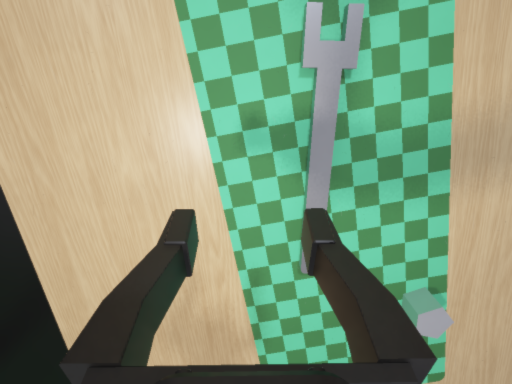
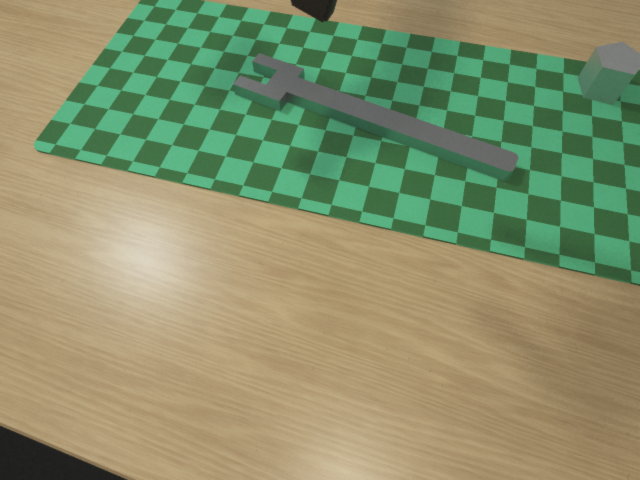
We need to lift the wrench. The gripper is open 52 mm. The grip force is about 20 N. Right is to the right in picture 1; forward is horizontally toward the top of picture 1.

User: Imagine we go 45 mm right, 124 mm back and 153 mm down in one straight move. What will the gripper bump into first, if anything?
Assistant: Nothing
